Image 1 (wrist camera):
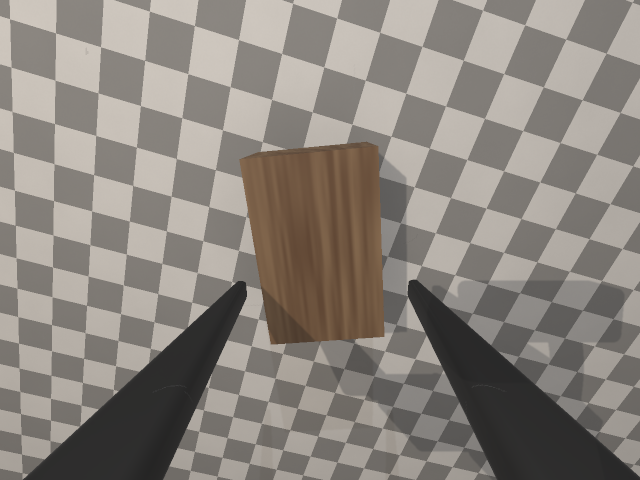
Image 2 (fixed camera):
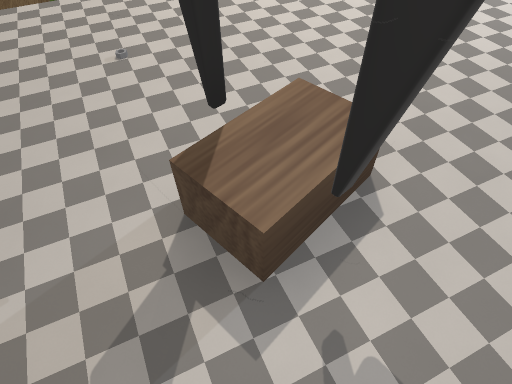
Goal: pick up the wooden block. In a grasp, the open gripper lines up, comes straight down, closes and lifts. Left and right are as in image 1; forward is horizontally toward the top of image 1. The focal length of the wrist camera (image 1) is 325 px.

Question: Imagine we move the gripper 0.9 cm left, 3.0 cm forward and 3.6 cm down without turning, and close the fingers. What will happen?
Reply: It's held firmly, and lifts cleanly.

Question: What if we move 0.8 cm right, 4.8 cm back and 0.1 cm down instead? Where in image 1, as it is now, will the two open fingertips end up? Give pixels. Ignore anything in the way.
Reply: (268, 366) and (414, 366)

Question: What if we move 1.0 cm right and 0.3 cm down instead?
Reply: (267, 286) and (426, 285)

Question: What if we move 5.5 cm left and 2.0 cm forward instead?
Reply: (128, 251) and (294, 249)
